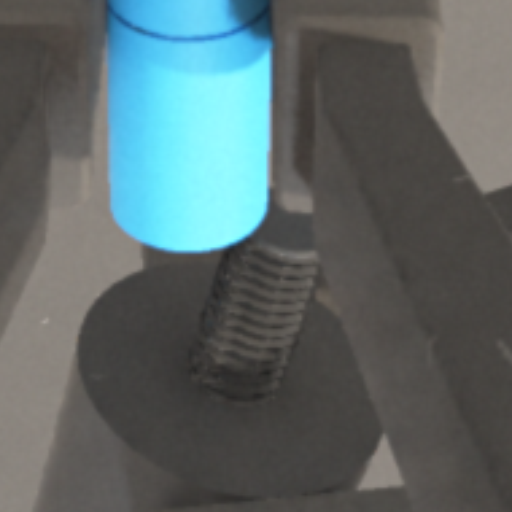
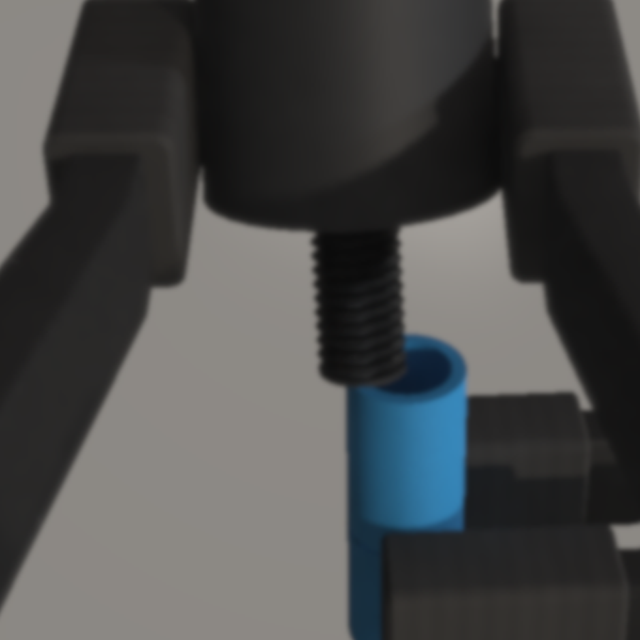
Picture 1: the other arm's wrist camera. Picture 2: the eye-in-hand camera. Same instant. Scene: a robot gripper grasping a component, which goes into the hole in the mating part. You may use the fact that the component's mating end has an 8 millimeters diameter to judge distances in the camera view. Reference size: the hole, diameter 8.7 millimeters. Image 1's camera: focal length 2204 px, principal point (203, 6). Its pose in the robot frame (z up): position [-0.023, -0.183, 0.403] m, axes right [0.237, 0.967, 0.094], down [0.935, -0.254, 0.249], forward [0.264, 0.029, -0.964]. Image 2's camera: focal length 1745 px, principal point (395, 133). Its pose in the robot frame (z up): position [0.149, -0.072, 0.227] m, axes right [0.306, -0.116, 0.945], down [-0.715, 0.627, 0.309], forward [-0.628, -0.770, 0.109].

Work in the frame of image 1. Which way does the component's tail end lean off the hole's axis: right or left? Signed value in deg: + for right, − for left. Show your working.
Tip at (289, 218)
30 mm back along its center line: (193, 484)
If it were straight, that would be at (279, 501)
The difference has a component of 85.8 px left
At about 12.03 px/mm, that's 85.8 / 12.03 = 7.1 mm
Its tail end leans asin(7.1 / 30) = 14° that way, so its tip points right
Final answer: -14
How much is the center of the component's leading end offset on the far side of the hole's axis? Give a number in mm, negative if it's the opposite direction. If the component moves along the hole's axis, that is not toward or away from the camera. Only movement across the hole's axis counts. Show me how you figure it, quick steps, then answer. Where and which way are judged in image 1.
Image 1: tip at (289, 218), hole at (188, 200)
Image 2: tip at (362, 371), hole at (406, 367)
Let g be the gap along the axis, d the offset away from image 1's camera, and s the offset to the right in image 1
s ≈ 7.5 mm
In image 1 it looks 1.3 mm out along the axis: 0.79 g - 0.62 d + 0.02 s = 1.3
In image 2 it looks -3.8 mm across the axis (right is positive): -1.0 d + 0.08 s = -3.8
Solving: g = 4.9 mm, d = 4.4 mm
Final answer: 4.4
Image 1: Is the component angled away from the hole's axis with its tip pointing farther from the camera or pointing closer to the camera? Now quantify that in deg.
2° closer
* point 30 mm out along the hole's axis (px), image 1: (187, 495)
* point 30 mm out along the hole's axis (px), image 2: (408, 76)
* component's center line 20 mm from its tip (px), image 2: (351, 151)
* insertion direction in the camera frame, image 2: [0.00, 0.89, 0.46]
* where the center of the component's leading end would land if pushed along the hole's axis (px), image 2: (363, 418)
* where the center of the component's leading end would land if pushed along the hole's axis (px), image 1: (290, 165)
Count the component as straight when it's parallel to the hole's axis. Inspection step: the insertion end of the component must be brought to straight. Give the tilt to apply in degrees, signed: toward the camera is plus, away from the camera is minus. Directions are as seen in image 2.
-14°
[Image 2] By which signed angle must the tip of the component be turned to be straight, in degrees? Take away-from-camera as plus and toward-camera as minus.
+14°
